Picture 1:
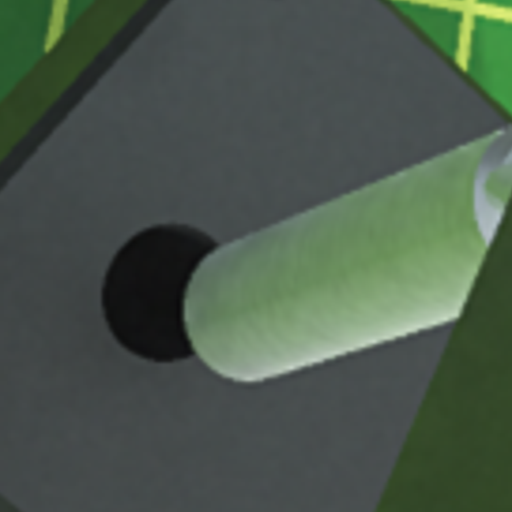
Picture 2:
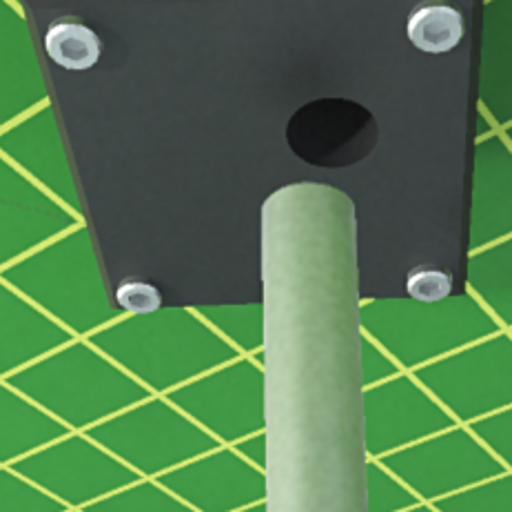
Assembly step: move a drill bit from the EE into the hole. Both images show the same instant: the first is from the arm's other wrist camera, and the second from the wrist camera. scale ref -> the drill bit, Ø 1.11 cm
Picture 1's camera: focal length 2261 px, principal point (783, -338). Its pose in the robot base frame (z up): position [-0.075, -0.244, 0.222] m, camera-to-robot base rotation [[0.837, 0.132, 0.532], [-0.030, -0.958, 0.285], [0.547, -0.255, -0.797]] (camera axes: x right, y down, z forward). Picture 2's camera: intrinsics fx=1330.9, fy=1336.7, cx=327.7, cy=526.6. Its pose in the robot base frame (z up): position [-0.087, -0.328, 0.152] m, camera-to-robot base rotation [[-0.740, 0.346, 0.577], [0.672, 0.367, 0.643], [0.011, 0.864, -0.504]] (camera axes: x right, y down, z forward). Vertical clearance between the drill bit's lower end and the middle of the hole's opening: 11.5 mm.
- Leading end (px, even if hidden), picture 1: (242, 312)
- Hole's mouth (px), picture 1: (169, 292)
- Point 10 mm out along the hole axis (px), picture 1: (209, 288)
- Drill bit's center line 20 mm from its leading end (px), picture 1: (362, 268)
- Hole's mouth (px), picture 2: (332, 133)
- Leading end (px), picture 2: (308, 203)
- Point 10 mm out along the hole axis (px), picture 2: (333, 193)
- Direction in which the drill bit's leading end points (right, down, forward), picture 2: [-0.03, -0.93, 0.36]
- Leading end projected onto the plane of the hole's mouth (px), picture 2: (307, 134)
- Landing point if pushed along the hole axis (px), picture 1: (194, 315)
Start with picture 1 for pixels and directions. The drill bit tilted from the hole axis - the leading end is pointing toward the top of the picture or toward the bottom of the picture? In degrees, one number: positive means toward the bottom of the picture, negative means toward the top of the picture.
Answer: 7
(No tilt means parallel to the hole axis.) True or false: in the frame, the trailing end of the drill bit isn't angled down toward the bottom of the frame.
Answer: True
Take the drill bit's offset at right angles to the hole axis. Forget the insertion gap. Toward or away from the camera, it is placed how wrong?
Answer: Too far away from the camera
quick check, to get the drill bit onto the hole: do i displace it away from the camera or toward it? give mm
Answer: toward the camera, 2.2 mm
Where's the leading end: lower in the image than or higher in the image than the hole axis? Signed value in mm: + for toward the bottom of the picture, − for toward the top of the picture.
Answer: 2.1
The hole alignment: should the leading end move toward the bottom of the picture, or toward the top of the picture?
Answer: Up
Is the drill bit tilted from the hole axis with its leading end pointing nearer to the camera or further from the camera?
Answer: Nearer
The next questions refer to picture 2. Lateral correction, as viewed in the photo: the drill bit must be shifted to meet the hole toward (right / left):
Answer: Right
